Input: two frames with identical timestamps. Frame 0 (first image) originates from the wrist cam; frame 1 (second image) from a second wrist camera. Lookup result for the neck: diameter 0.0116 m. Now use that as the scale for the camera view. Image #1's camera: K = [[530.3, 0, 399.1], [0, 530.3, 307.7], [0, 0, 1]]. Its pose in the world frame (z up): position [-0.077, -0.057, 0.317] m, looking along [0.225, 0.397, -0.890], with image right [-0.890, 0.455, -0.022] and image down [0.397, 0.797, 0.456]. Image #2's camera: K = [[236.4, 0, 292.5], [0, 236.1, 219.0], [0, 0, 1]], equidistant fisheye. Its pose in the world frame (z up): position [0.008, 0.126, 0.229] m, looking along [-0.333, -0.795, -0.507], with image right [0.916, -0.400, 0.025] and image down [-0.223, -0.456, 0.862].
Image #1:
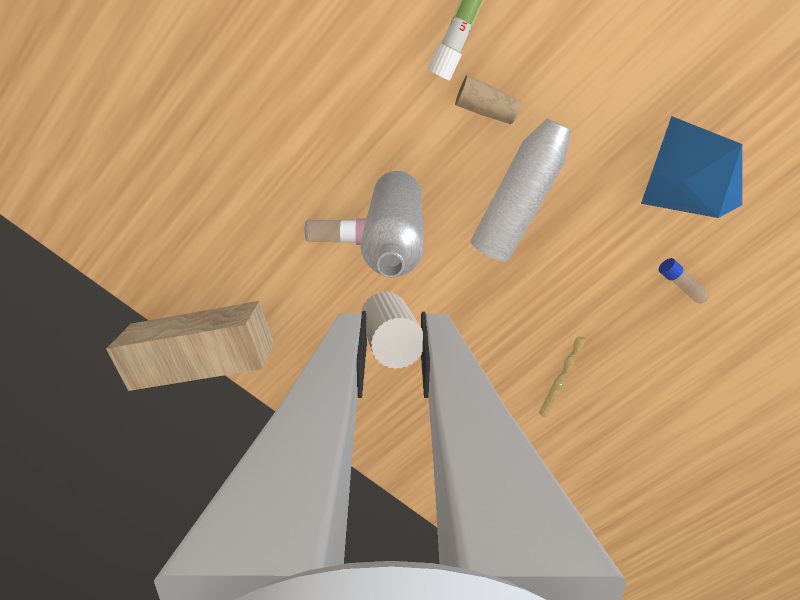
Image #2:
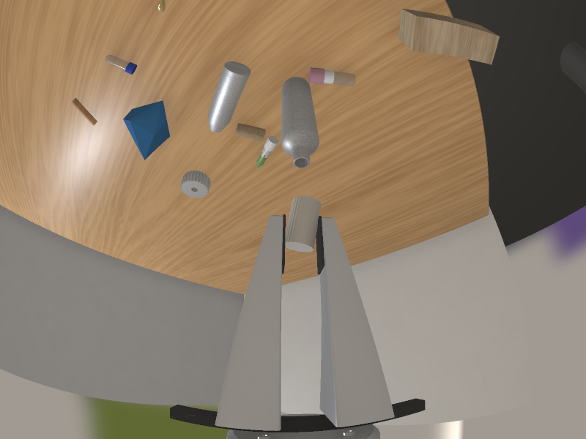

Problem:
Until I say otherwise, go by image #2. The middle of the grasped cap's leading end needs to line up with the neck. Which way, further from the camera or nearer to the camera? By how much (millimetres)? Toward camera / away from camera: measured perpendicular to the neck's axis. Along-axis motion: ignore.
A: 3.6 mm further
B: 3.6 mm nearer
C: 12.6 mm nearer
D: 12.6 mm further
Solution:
A
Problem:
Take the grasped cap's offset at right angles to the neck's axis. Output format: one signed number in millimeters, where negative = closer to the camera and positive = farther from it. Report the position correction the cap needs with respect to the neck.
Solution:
3.6
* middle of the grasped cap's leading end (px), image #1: (384, 314)
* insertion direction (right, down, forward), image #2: [-0.03, -0.86, 0.51]
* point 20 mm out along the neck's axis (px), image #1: (388, 285)
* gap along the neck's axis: 36.3 mm
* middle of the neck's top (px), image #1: (390, 265)
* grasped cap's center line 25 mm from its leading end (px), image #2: (299, 243)
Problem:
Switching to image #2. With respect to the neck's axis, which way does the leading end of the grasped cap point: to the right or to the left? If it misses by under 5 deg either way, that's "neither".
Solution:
right
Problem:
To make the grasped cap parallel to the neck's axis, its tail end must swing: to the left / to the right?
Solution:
right
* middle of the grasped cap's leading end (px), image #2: (306, 203)
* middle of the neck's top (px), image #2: (301, 163)
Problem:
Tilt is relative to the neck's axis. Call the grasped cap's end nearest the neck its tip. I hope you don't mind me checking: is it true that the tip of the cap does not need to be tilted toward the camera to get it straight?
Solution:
Yes
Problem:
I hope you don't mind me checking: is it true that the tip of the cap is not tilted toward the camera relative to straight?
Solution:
No
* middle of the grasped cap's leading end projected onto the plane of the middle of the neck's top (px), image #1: (388, 273)
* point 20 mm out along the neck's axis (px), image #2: (303, 185)
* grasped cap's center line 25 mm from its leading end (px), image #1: (397, 340)
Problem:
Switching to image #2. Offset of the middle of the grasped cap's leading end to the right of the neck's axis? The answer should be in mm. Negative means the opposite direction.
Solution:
1.5
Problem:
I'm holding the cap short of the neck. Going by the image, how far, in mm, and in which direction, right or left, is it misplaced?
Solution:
1.5 mm, right
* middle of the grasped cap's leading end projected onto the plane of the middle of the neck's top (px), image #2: (303, 159)
